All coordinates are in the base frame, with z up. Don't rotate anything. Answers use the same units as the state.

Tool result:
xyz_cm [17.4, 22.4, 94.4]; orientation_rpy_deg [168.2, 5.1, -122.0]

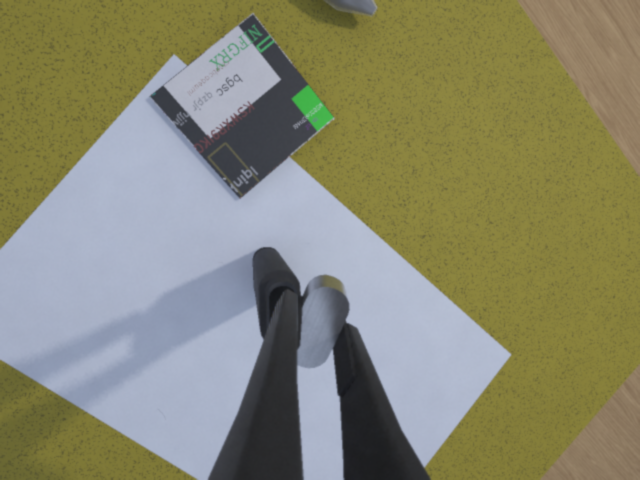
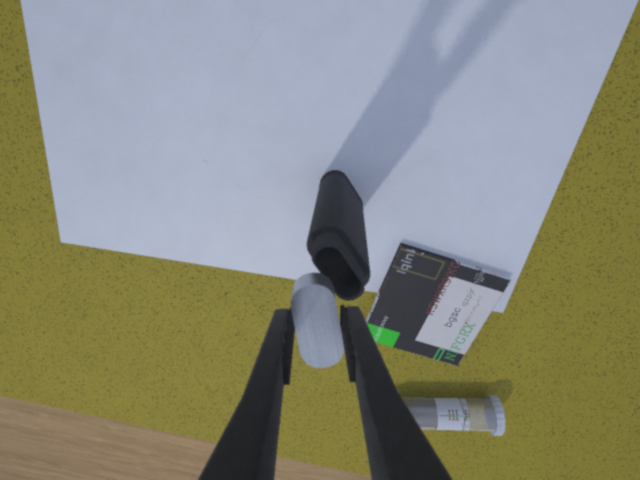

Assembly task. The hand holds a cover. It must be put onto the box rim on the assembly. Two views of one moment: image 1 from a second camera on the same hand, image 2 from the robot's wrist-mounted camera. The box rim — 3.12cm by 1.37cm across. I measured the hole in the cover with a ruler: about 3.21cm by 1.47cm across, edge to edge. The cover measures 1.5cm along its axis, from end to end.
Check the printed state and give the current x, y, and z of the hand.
[17.4, 22.4, 94.4]

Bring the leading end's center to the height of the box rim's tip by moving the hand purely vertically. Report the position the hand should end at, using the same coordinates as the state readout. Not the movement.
[17.4, 22.4, 93.0]
